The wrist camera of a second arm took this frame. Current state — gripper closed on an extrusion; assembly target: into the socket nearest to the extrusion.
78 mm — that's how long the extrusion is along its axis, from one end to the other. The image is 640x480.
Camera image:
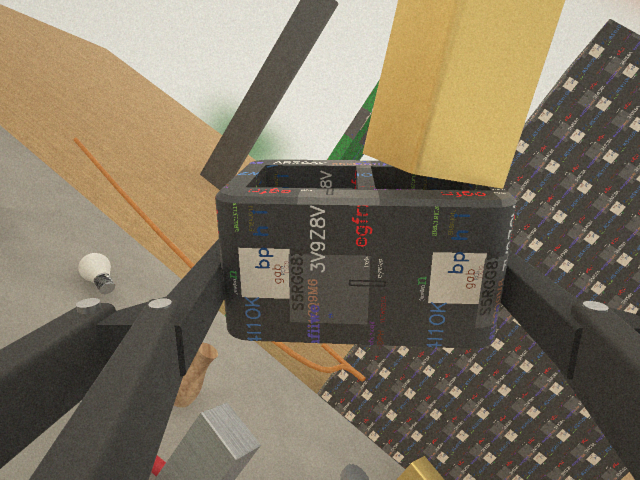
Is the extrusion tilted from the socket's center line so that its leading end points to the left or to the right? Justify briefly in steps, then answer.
Leading end at [429, 169]
30 mm back along its center line: [460, 57]
If it were straight, that would be at [439, 54]
The difference has a component of 21.7 px to the right
At about 3.98 px/mm, that's 21.7 / 3.98 = 5.5 mm
Its back end leans asin(5.5 / 30) = 11° that way, so its leading end points to the left
=> left
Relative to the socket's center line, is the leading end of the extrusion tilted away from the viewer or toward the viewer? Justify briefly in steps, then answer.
If it were straight, the extrusion would be seen about 78° from end-on
It's seen about 85° from end-on
Its back end leans 85 - 78 = 7° away from the viewer, so its leading end points toward the viewer
=> toward
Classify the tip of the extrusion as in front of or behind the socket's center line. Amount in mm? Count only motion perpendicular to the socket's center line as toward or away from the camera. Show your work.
Leading end at [429, 169], socket at [424, 177]
Gap along the axis ≈ 3.4 mm
Pushed straight in, it lands at [428, 181]
Its miss has a component of 4.6 px toward the viewer
Scale that way ≈ 0.76 px/mm
Offset = 4.6 / 0.76 = 6.1 mm
=> 6.1 mm in front
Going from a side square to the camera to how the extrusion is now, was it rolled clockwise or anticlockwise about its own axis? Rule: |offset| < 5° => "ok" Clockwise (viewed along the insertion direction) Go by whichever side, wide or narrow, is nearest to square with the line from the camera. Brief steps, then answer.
Across its leading end, its midline runs from [383, 162] to [471, 176]
Square to the camera, that would run from [377, 157] to [483, 182]
So it's rolled about 35° anticlockwise
=> anticlockwise
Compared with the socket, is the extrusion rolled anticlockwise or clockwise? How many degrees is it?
23° anticlockwise
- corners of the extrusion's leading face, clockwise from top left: [360, 152], [441, 166], [506, 189], [412, 173]
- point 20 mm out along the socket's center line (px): [430, 107]
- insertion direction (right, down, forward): [0.00, 0.93, 0.36]
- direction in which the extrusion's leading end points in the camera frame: [-0.20, 0.94, 0.29]
